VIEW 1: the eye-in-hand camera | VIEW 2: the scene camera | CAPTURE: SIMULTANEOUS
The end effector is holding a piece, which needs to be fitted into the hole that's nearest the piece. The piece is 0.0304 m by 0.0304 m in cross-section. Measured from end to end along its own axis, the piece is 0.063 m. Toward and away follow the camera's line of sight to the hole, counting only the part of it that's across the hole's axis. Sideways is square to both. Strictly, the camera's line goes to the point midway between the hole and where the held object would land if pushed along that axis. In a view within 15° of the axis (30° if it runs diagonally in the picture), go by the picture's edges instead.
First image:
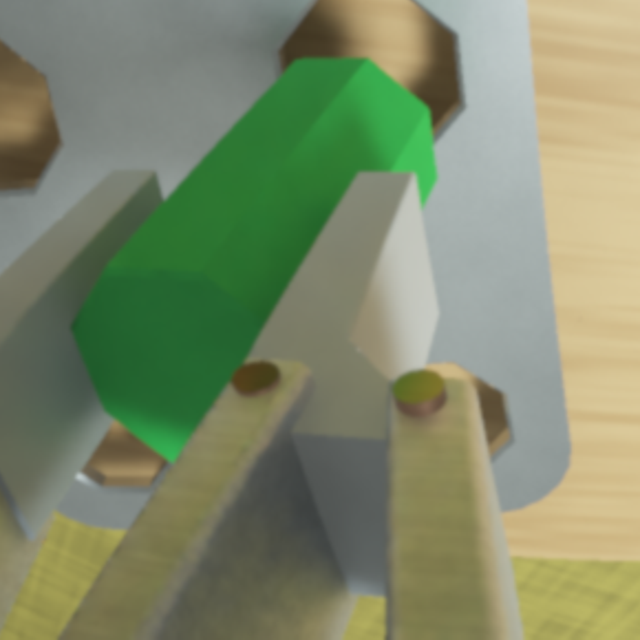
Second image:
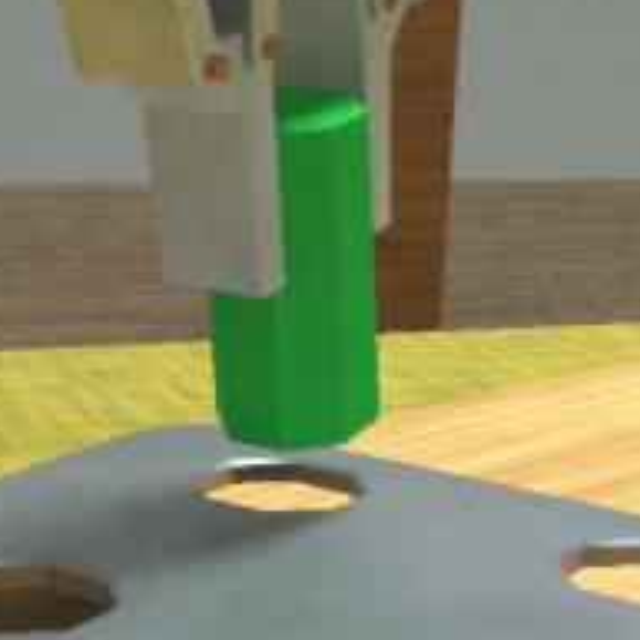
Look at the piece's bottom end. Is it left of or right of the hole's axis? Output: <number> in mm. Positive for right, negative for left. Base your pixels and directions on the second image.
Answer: 2.9
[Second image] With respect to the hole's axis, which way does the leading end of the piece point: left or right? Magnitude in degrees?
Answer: right, 6°
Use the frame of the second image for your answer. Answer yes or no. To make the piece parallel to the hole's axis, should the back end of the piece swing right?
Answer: yes
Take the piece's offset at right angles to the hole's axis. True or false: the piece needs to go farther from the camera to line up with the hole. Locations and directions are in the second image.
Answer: True
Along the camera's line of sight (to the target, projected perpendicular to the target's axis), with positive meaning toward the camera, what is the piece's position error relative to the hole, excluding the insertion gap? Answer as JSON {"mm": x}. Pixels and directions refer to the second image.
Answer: {"mm": 4.7}
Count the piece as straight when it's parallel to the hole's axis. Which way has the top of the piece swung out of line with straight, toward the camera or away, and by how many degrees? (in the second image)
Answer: Toward the camera, 9°
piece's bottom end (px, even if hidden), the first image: (347, 142)
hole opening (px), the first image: (368, 79)
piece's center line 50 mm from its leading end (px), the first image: (228, 318)
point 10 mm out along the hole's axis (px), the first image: (361, 101)
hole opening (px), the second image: (280, 483)
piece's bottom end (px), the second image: (298, 418)
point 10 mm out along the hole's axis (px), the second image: (282, 435)
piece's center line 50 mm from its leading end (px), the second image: (283, 175)
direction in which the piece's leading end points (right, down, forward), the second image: [0.04, 0.91, 0.41]
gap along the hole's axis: 15.0 mm
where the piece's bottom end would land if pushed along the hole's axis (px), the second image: (294, 490)
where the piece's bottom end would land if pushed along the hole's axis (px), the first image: (359, 106)
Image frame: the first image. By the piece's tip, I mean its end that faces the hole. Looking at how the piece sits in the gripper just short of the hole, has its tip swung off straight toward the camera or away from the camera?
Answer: Its tip has swung 5° toward the camera.
